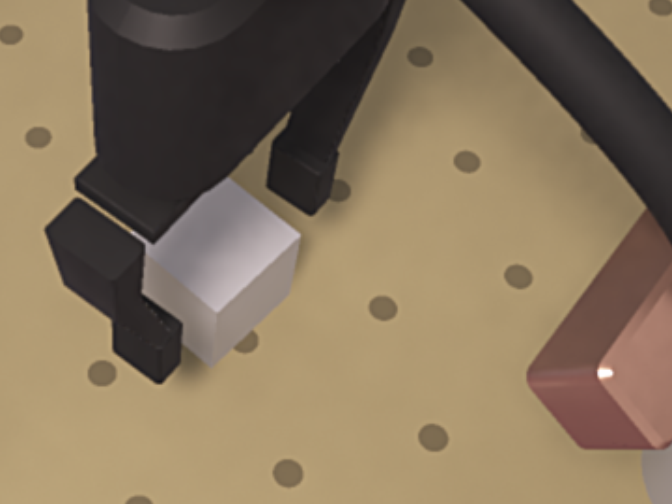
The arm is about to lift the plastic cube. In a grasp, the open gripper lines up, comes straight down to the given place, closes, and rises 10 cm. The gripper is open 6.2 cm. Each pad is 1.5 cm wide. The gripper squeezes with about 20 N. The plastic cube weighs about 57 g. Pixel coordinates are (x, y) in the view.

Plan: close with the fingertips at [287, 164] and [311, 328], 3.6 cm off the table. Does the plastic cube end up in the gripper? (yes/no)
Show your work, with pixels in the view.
Way in: clear.
The fingers overlap it by 0.4 cm from their tips.
They meet a corner or a slope.
That's too steep for friction to hold.
Answer: no
